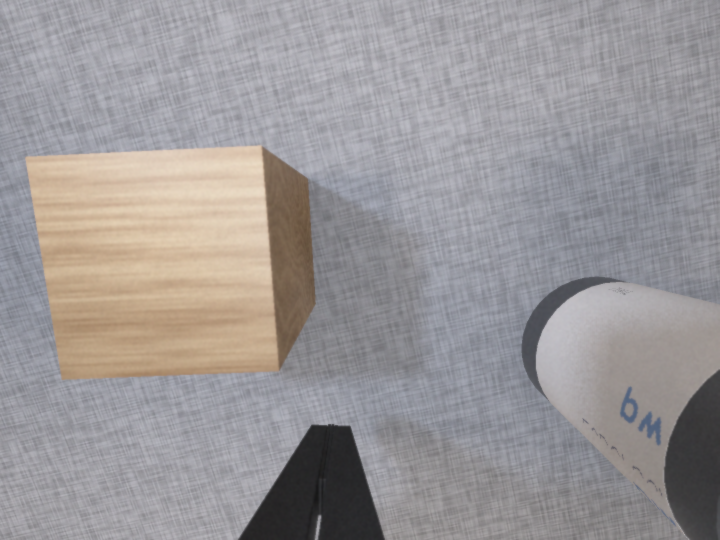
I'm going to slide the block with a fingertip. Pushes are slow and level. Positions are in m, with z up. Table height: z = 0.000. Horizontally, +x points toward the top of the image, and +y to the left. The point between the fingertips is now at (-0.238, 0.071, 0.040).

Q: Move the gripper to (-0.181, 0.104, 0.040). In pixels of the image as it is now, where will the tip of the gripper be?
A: (236, 288)

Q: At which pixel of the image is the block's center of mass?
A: (216, 253)

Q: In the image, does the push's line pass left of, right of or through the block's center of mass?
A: Through it

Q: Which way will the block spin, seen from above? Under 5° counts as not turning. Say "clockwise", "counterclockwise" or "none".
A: none
